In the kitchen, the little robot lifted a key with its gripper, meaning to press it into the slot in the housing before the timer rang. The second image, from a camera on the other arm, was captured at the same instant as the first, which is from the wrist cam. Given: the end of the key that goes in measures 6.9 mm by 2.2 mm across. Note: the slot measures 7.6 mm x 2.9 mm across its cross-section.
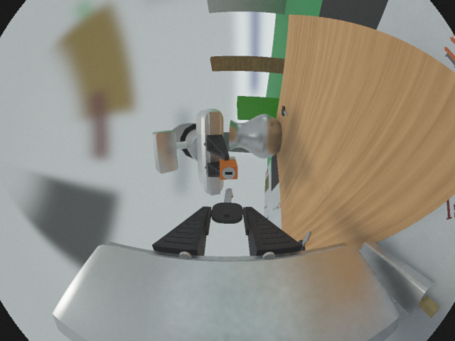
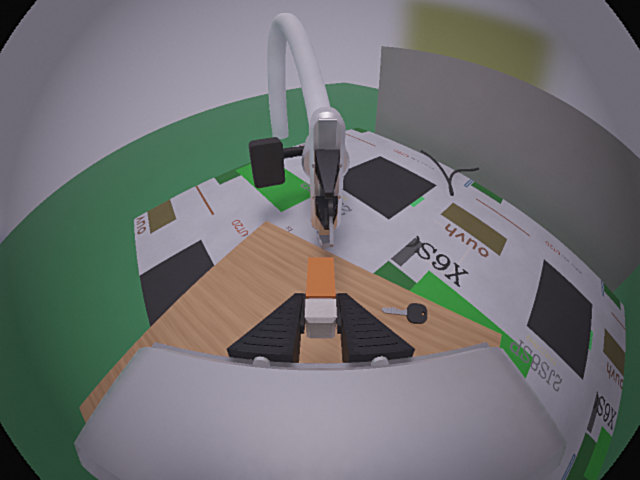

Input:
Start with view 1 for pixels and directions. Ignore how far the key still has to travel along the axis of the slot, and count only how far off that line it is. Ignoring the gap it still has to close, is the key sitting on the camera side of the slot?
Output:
No

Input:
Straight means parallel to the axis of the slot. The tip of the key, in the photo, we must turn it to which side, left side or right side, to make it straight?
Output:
left
